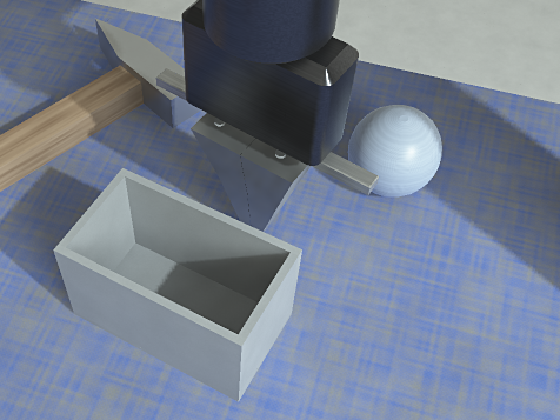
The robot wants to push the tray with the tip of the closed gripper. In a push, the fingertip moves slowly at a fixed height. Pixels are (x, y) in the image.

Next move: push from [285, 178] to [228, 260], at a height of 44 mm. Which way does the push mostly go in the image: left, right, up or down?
down

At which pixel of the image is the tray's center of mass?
[180, 289]

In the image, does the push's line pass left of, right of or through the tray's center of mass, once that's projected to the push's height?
Right of it

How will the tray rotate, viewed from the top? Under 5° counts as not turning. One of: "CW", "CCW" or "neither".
CW
